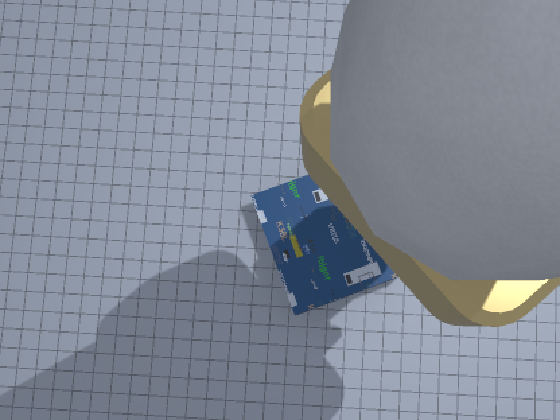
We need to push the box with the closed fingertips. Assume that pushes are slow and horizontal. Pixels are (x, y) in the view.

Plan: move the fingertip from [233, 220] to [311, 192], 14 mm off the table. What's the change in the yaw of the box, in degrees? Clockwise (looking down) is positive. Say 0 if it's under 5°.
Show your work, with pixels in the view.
In the view, it goes mostly right.
The center of mass is at [325, 237].
The push's line passes above the center of mass.
Pushing right, above the center of mass, turns it clockwise.
Answer: 36
